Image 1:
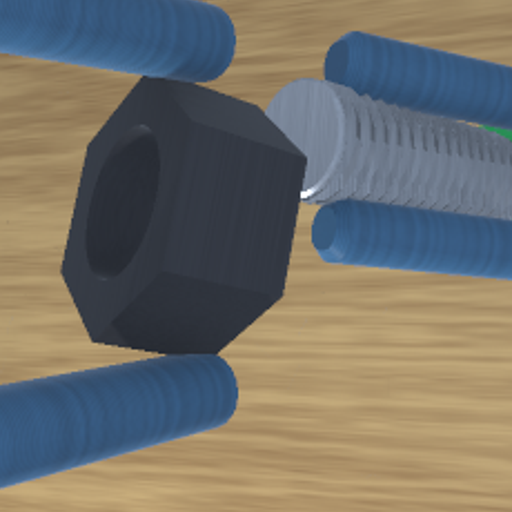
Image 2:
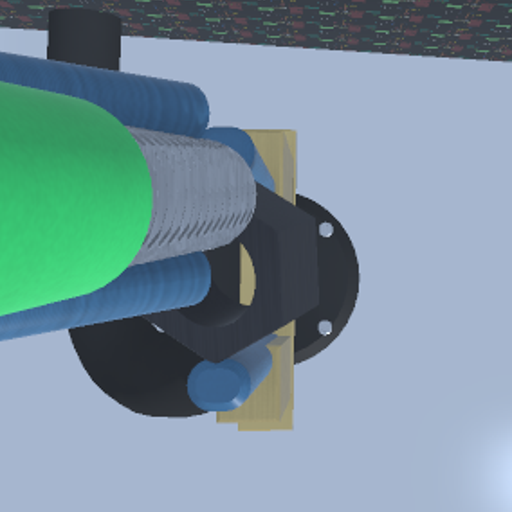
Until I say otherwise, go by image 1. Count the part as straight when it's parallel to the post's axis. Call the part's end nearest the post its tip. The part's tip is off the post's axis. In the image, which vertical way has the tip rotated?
Down

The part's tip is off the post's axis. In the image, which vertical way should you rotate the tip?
Up

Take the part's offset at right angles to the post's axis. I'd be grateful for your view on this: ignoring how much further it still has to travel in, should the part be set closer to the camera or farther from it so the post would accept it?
farther

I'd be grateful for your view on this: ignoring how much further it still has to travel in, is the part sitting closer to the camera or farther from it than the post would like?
closer

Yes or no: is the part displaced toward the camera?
Yes

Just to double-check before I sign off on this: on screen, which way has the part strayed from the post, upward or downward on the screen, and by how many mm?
Downward, 15.3 mm

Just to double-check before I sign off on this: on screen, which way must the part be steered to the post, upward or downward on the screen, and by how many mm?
Upward, 15.3 mm

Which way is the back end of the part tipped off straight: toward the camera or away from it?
The back end is tipped away from the camera.
